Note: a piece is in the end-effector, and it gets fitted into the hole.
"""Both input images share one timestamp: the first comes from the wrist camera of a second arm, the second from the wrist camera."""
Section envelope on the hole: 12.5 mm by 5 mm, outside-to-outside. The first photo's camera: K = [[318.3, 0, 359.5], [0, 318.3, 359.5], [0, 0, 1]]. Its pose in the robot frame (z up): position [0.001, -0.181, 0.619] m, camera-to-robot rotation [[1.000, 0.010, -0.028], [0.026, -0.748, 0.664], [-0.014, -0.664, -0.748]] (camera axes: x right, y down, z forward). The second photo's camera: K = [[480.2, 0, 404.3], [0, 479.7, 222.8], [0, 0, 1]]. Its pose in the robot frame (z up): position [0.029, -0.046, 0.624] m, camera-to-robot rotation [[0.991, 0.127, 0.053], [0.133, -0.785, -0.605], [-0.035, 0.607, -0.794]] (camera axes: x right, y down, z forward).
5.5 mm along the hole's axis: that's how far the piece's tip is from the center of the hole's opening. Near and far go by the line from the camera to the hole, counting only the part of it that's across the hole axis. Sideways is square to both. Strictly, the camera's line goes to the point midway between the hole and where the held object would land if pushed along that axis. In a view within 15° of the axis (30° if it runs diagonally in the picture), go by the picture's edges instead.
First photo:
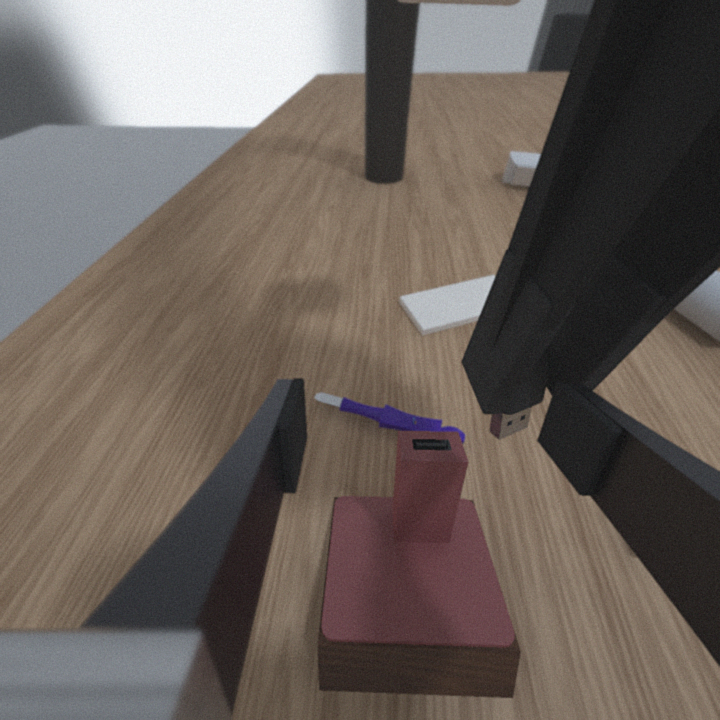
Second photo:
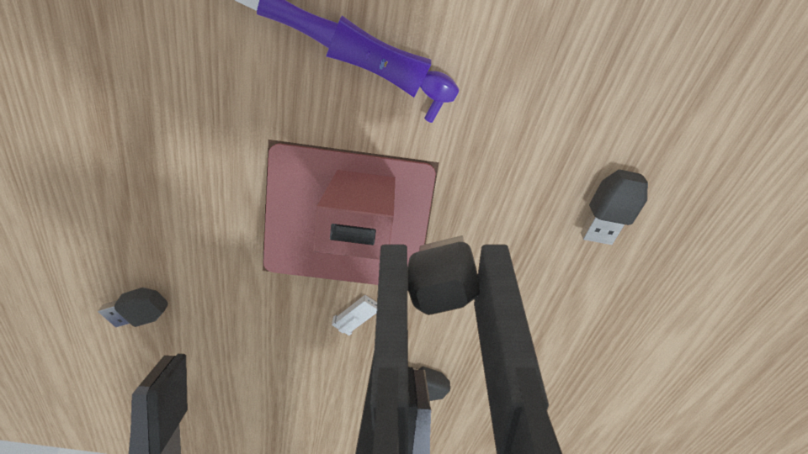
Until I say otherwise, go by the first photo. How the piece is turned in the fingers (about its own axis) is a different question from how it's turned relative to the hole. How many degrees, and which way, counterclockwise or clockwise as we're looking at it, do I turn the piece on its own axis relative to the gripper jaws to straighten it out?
16.6 degrees clockwise
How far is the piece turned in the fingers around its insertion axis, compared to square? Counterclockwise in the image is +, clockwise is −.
16.6°
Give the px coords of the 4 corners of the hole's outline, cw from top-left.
(411, 438), (448, 439), (452, 450), (413, 449)
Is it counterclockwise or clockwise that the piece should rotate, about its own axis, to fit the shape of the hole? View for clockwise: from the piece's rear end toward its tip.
Clockwise
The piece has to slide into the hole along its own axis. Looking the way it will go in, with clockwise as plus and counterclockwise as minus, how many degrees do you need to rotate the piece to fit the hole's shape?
+24.5°
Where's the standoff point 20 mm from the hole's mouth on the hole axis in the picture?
(438, 395)
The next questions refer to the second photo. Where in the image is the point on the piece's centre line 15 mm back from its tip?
(442, 270)
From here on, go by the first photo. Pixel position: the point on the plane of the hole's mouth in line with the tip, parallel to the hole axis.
(504, 442)
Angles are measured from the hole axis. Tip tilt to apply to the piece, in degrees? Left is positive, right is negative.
+5.1°
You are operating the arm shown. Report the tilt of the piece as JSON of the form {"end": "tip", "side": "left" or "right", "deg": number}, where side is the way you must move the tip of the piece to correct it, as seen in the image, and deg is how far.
{"end": "tip", "side": "left", "deg": 5.1}
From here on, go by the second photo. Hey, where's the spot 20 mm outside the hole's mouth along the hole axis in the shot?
(345, 263)
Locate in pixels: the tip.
(443, 247)
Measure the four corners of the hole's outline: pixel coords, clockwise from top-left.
(331, 223), (376, 228), (374, 245), (329, 240)
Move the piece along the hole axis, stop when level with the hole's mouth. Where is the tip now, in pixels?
(441, 240)
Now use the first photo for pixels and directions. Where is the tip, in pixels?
(508, 429)
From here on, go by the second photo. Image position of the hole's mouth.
(352, 234)
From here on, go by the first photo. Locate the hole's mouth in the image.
(431, 444)
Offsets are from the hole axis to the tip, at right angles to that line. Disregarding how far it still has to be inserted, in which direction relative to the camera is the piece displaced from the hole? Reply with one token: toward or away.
away
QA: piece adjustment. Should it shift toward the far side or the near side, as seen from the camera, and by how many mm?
Near side, 11.0 mm
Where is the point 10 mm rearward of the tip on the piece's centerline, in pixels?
(512, 405)
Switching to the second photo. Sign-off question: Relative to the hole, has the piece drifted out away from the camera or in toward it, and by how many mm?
Out away from the camera, 1.3 mm
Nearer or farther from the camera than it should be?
farther
